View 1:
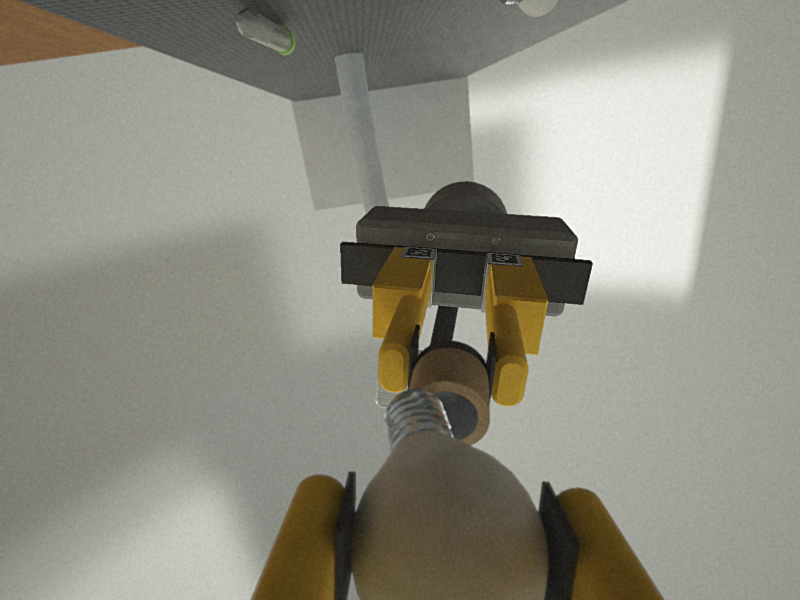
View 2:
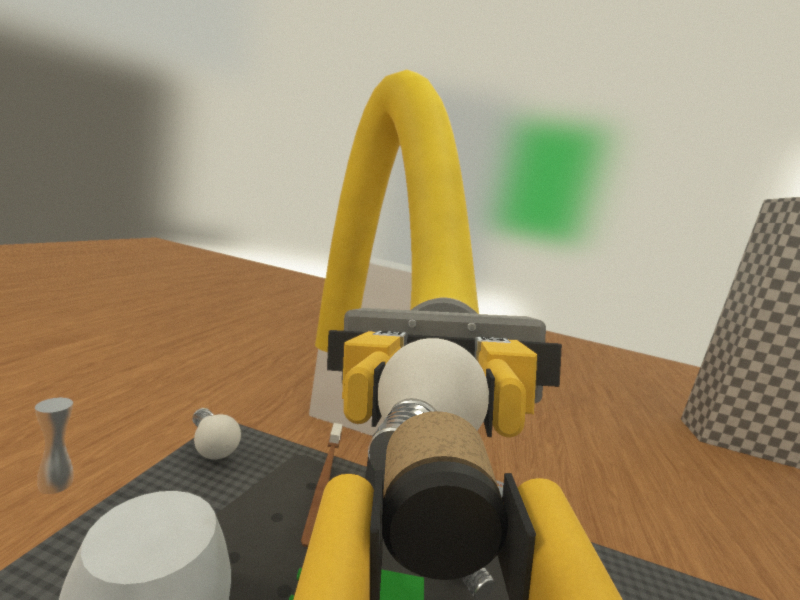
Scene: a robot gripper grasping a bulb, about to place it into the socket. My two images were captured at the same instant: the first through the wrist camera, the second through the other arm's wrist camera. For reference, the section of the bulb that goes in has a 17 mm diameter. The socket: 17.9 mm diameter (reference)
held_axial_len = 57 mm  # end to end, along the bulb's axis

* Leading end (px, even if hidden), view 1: (413, 411)
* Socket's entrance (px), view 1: (446, 417)
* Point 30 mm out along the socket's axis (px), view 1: (438, 507)
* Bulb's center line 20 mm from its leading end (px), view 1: (427, 467)
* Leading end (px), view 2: (397, 458)
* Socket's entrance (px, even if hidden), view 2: (435, 456)
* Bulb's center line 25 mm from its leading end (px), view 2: (422, 412)
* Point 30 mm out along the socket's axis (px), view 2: (428, 400)
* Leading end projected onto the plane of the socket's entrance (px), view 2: (397, 464)
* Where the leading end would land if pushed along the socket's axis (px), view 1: (414, 406)
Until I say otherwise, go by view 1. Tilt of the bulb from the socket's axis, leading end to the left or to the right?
Left
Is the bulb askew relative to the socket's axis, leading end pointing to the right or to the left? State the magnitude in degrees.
17° left
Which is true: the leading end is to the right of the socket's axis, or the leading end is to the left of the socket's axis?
Left
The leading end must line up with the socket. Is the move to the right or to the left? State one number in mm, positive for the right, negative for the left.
9.5
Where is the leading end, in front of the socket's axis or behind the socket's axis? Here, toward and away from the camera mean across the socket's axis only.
In front
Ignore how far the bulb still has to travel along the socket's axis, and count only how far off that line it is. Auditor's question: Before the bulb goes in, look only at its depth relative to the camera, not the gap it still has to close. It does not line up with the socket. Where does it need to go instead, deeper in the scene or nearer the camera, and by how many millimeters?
Deeper in the scene, 1.9 mm
